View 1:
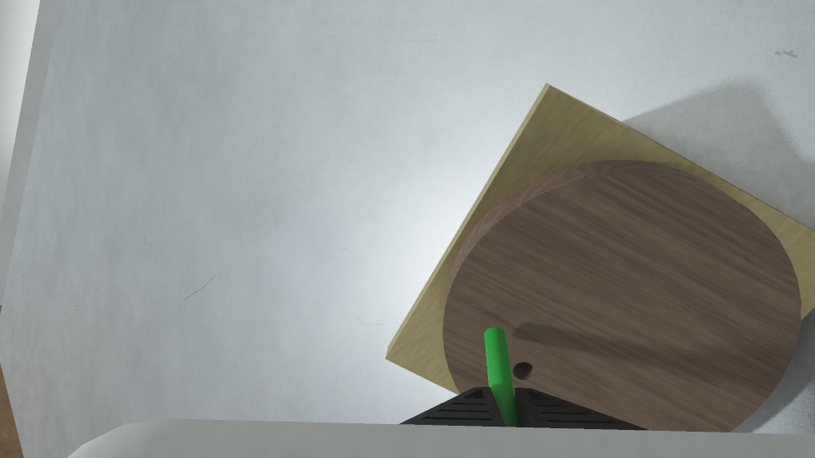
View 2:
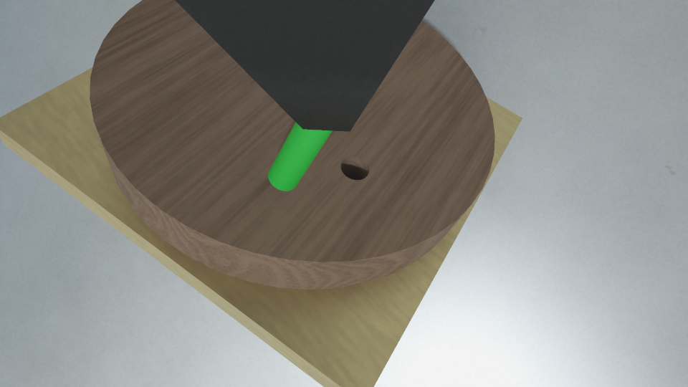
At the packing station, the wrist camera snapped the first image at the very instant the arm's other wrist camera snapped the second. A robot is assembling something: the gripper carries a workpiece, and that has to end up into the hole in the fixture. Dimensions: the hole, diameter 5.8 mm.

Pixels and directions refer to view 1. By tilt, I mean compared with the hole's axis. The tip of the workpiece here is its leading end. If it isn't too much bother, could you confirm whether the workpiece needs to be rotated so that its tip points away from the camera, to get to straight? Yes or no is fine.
Yes
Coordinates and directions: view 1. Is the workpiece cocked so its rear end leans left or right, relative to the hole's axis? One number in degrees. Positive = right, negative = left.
1
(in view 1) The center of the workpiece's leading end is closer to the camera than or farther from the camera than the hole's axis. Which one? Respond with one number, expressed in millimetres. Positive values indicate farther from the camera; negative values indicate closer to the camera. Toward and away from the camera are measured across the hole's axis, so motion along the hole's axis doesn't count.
-15
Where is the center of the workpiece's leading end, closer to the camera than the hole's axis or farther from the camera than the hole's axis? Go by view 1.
Closer
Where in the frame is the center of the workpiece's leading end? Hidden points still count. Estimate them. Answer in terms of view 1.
(494, 334)
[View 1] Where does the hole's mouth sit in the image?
(523, 371)
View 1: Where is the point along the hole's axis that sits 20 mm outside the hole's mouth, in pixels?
(532, 423)
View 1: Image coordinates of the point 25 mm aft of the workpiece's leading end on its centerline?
(504, 419)
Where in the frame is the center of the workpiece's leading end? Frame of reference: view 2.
(282, 178)
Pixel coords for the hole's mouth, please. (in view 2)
(355, 168)
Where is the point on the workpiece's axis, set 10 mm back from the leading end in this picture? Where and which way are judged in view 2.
(303, 143)
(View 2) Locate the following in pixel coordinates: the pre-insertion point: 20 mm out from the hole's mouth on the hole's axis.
(384, 94)
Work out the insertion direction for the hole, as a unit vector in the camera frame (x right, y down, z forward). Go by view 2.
[-0.21, 0.55, 0.81]
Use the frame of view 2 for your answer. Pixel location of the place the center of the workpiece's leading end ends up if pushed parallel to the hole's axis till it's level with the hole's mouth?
(280, 189)
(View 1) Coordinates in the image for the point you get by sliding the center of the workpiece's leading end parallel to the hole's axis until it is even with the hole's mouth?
(494, 327)
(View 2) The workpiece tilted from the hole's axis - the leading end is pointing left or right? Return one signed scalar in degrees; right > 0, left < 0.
-13
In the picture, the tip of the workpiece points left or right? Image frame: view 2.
left
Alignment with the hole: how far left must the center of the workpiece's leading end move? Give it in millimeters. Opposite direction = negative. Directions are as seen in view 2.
-12
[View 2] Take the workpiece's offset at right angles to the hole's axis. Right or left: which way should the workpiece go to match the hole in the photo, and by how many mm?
Right, 12 mm
